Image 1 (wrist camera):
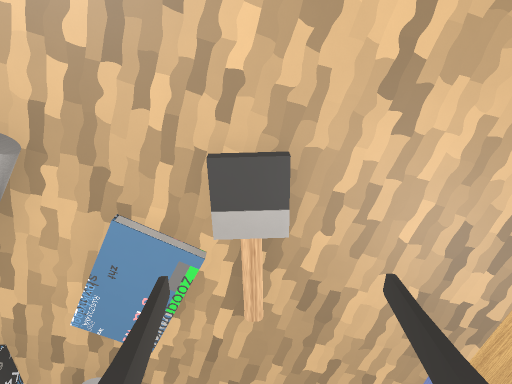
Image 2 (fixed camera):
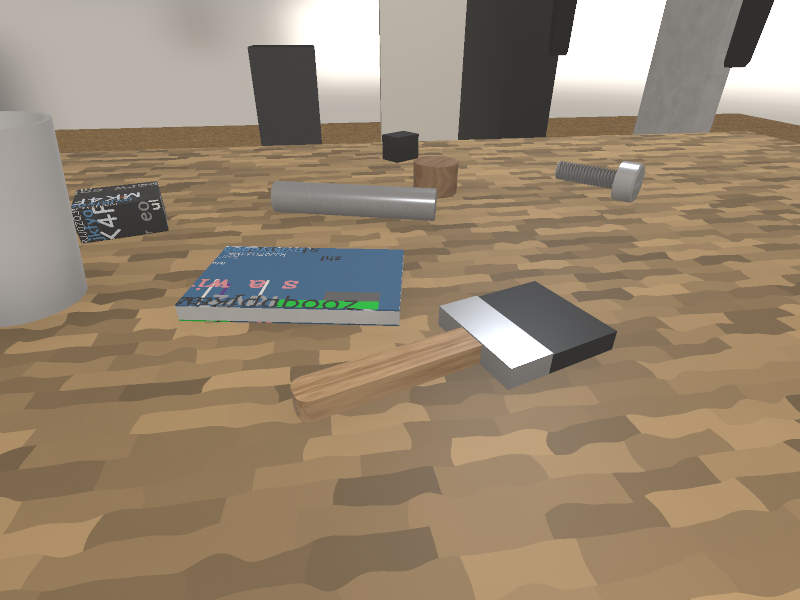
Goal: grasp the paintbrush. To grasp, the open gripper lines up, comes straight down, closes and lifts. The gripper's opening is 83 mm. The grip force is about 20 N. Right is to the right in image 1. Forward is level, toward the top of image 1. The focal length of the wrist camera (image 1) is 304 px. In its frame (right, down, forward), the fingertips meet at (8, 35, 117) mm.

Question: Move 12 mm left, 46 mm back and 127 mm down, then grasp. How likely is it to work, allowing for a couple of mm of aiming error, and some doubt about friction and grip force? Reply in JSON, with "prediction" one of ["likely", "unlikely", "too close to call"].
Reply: {"prediction": "too close to call"}
